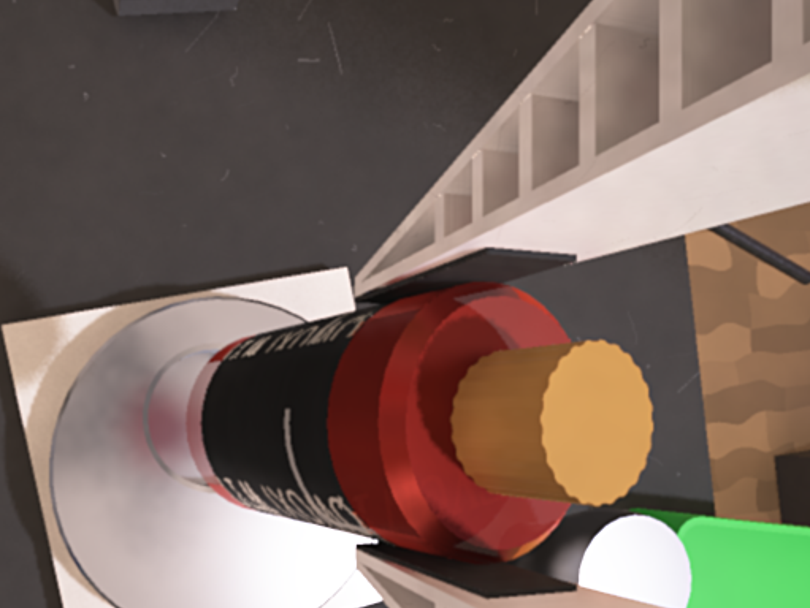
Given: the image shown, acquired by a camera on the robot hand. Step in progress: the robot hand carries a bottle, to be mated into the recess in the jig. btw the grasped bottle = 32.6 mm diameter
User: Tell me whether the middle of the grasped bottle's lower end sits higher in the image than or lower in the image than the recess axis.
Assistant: lower
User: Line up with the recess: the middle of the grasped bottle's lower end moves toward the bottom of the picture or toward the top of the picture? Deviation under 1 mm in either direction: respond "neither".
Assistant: up
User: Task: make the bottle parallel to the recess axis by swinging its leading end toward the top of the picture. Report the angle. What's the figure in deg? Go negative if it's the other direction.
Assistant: -1
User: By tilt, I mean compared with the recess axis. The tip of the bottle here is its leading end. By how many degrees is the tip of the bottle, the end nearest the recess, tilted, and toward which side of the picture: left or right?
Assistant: 13° to the left
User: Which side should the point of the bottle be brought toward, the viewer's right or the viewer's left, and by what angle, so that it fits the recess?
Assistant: The viewer's right, 13°
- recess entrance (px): (218, 417)
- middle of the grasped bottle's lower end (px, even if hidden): (263, 422)
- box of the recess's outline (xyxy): [148, 348, 285, 487]
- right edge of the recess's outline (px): (285, 418)
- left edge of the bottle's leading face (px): (192, 422)
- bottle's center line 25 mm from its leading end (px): (338, 422)
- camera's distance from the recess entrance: 20.9 cm
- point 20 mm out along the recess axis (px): (233, 416)
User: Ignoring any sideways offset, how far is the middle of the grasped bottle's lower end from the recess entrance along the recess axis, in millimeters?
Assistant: Unclear from nearly end-on: roughly 57 to 79 mm. A side view would help.
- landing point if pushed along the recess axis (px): (197, 427)
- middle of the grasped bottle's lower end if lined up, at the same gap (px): (295, 409)
